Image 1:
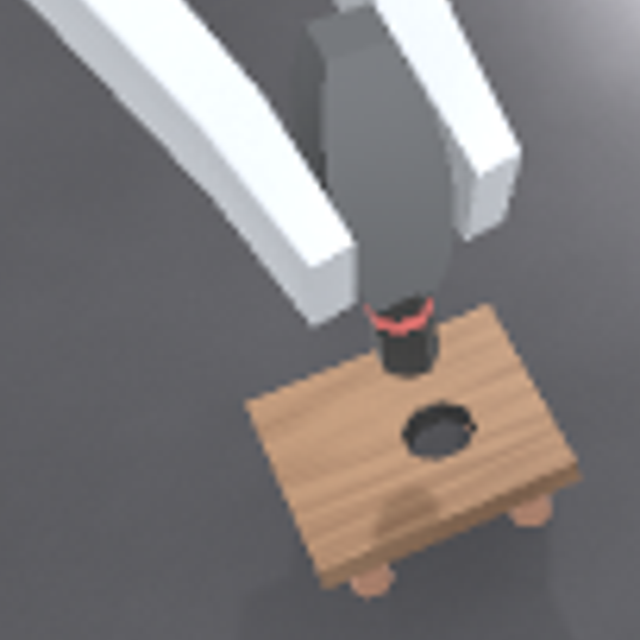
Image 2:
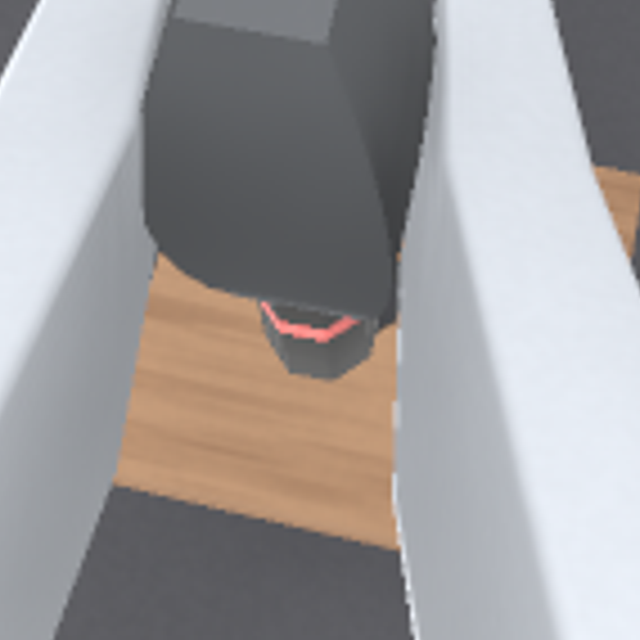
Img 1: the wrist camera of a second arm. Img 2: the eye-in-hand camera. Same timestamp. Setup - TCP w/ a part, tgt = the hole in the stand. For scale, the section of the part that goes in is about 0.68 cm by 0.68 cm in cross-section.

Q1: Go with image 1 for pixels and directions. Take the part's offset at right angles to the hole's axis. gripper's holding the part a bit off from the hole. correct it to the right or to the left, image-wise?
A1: to the right
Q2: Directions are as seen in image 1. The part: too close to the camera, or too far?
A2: Too far
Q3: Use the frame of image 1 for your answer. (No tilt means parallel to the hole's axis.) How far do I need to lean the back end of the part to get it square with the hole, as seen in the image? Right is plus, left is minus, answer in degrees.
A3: -4.0°
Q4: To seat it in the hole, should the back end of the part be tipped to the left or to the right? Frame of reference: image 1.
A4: left
